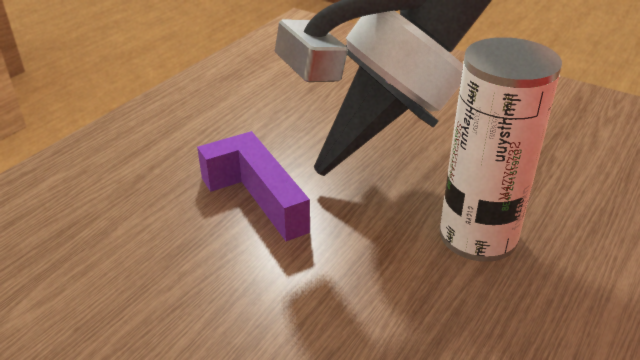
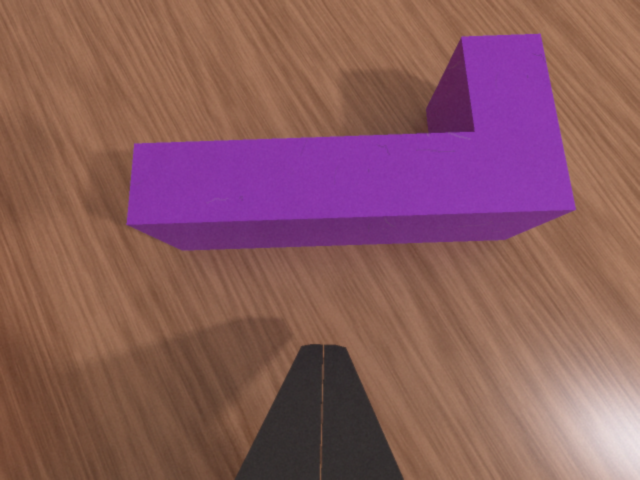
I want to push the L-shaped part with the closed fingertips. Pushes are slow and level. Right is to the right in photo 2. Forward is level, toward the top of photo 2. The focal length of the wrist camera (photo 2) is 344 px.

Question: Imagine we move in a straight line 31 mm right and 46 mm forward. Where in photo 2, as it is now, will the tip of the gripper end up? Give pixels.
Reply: (441, 169)

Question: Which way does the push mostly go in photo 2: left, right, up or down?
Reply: up

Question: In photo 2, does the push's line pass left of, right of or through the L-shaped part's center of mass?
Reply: Right of it

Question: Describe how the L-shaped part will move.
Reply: It slides, and turns counterclockwise by about 15° (seen from above).

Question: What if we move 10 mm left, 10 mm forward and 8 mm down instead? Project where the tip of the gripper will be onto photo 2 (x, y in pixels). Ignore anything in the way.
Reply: (287, 308)

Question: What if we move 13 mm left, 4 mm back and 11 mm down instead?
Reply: (274, 361)

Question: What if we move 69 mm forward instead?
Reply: (322, 94)
